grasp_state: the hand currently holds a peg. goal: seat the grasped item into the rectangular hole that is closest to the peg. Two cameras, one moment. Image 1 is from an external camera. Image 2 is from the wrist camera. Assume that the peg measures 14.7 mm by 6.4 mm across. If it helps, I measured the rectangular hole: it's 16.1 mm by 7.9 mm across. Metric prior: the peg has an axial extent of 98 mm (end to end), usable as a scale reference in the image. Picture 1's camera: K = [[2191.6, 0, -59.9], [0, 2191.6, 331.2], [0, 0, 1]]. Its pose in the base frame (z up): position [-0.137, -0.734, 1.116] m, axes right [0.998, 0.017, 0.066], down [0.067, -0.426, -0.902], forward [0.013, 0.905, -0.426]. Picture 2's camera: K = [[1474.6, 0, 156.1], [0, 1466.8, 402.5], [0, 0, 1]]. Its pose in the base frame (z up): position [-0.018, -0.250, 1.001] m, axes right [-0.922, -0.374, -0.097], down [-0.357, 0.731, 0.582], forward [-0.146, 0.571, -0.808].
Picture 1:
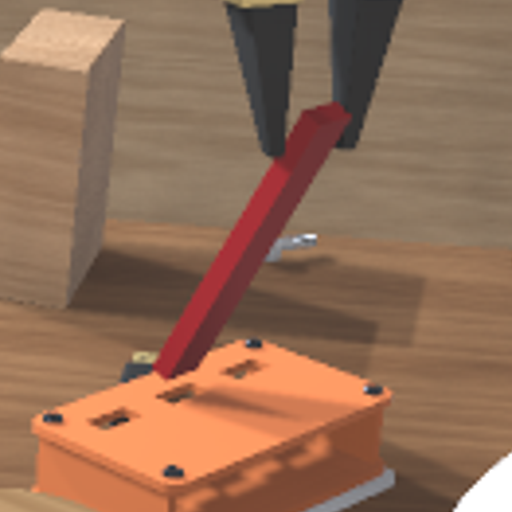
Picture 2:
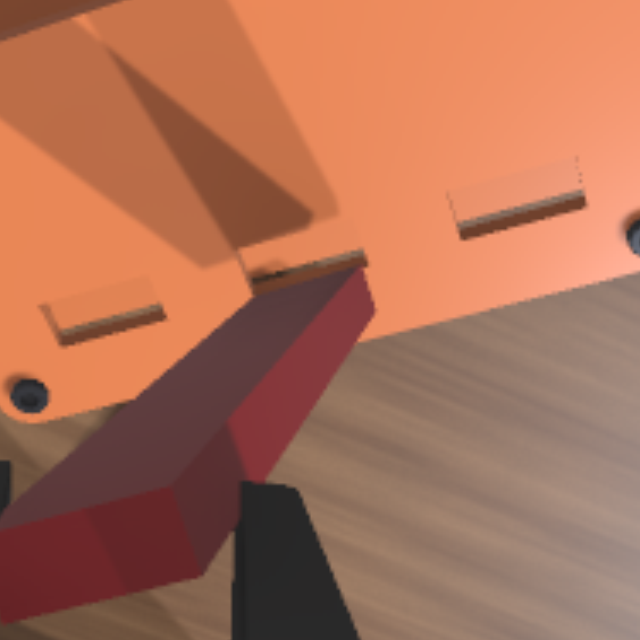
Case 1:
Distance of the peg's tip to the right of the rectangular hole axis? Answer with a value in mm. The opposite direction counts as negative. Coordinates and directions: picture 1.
-2.5
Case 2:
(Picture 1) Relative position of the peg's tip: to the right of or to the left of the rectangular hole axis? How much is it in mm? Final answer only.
Left, 2.5 mm
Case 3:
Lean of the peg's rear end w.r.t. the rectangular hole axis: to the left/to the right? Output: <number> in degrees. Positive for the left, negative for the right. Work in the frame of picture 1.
-22
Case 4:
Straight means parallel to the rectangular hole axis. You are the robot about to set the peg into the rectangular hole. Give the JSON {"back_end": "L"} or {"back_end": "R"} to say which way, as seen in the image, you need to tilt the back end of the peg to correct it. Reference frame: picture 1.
{"back_end": "L"}
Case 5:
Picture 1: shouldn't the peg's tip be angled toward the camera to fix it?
yes
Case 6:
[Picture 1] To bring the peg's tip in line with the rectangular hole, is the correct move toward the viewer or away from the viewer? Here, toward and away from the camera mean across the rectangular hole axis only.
Toward
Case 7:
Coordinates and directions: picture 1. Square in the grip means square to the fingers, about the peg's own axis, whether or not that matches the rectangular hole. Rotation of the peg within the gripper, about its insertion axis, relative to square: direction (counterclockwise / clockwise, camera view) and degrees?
counterclockwise, 24°
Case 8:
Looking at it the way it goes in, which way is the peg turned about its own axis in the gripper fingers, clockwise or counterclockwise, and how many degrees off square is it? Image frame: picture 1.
24° counterclockwise
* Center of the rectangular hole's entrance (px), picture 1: [181, 393]
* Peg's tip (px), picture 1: [174, 368]
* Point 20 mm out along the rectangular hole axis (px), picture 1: [185, 329]
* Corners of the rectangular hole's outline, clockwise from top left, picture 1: [152, 396], [190, 382], [210, 390], [173, 404]
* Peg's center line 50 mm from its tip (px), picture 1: [248, 244]
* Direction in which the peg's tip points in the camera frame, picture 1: [-0.34, 0.69, 0.63]
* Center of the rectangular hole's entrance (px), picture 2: [301, 258]
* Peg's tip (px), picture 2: [314, 304]
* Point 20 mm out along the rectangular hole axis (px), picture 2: [302, 350]
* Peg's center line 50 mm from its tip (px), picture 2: [234, 392]
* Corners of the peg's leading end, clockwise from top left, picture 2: [253, 296], [361, 264], [376, 311], [268, 342]
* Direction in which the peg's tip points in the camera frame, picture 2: [0.25, -0.23, 0.94]
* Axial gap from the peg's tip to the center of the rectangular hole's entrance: 7.4 mm
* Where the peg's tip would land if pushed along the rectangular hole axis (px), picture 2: [313, 271]
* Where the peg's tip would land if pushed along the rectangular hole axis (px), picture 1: [173, 391]
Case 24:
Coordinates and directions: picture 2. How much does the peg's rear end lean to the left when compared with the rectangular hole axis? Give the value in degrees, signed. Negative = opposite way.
9
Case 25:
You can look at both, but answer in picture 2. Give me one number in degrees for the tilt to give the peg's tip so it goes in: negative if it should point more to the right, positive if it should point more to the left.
+9°
